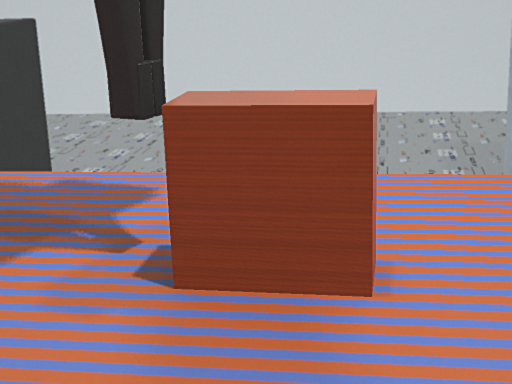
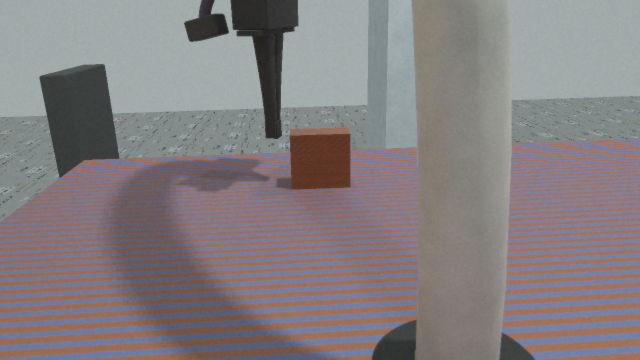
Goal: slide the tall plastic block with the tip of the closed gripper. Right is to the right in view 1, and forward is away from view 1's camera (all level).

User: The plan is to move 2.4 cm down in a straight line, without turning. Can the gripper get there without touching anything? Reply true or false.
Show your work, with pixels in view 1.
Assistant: Path of the gripper's tip: [138, 115] to [143, 176]
Height above the table: 5.6 cm to 3.3 cm
Nothing is in the way.
Answer: true
